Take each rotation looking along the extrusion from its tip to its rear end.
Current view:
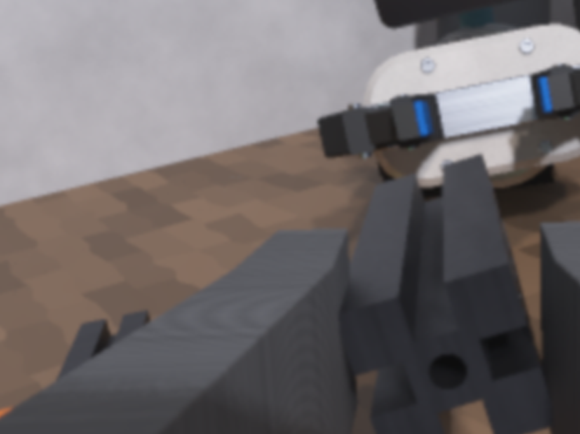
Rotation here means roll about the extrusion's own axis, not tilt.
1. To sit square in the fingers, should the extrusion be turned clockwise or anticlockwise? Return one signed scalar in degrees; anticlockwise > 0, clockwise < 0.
15.5

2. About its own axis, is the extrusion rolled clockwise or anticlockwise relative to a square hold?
Clockwise
